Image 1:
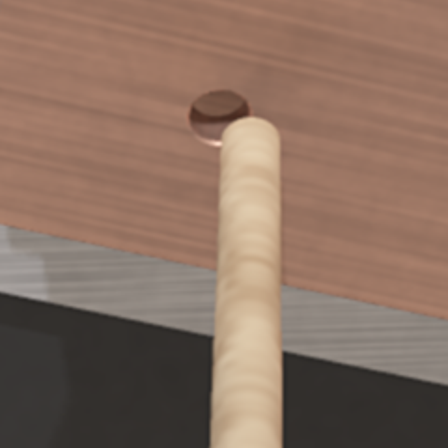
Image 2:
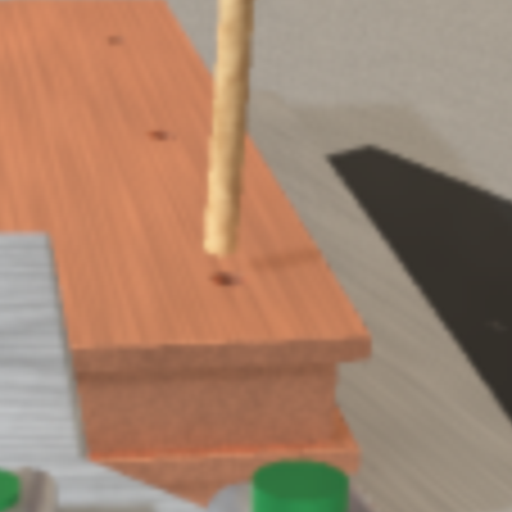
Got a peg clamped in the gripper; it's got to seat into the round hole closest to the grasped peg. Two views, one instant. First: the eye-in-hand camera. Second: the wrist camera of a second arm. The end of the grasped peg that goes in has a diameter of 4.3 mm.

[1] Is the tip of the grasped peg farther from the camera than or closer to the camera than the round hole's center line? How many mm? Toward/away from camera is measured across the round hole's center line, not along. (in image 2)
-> farther, 1.7 mm

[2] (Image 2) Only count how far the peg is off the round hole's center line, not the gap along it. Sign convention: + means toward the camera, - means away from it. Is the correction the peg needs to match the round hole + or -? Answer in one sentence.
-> The correction is +.

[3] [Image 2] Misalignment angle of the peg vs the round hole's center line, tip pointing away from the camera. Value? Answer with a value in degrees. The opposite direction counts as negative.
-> +3.1

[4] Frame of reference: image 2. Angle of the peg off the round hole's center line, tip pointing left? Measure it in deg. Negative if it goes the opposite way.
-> +1.2

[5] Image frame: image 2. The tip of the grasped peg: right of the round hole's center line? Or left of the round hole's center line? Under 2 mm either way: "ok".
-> ok

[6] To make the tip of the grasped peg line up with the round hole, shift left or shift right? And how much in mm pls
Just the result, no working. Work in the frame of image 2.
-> right, 1.3 mm
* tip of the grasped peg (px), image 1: (250,142)
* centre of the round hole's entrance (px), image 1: (219,117)
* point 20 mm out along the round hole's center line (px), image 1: (230,291)
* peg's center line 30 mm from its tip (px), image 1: (246,429)
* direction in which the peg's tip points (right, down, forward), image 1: [0.11, -0.72, 0.69]
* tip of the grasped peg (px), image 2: (220,248)
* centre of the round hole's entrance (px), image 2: (228,278)
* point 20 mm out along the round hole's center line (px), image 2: (236,135)
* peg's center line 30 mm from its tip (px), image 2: (235,32)
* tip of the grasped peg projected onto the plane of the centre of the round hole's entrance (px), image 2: (219,273)
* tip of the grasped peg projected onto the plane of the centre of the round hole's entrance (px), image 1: (248,113)

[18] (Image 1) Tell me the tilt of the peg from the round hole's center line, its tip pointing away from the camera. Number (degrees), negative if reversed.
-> +0.7
